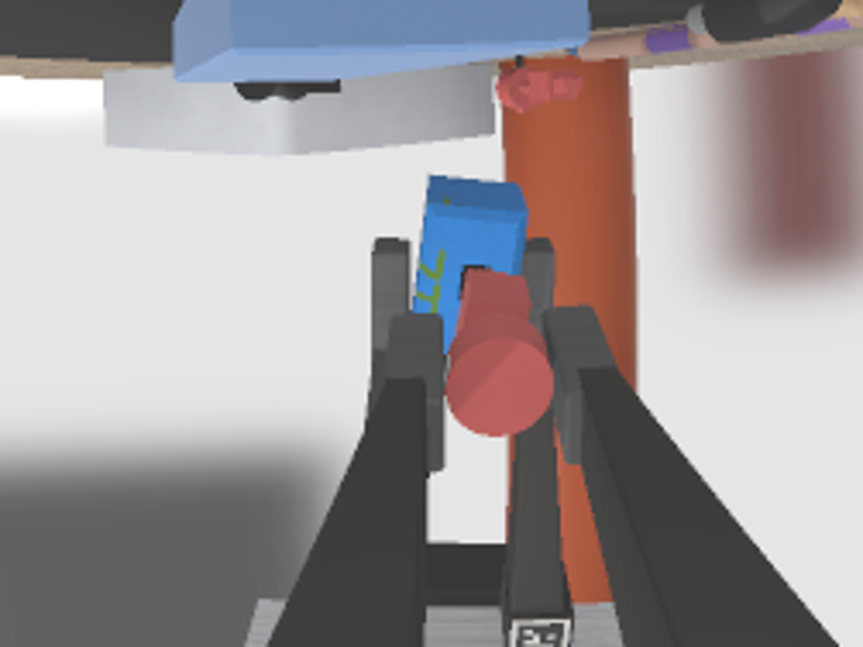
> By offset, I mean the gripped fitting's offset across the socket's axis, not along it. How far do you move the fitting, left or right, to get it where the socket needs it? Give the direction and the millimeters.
2.6 mm left
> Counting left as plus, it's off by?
-2.6 mm
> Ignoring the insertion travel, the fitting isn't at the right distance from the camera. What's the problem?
It's too close to the camera.
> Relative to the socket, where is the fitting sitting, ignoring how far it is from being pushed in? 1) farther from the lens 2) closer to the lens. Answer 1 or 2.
2
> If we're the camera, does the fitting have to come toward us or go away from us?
away from us
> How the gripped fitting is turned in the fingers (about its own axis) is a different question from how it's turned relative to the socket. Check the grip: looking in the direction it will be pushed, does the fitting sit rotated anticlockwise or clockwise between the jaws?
It sits rotated clockwise between the jaws.
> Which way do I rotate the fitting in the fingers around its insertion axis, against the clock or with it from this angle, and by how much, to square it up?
Against the clock, 12°
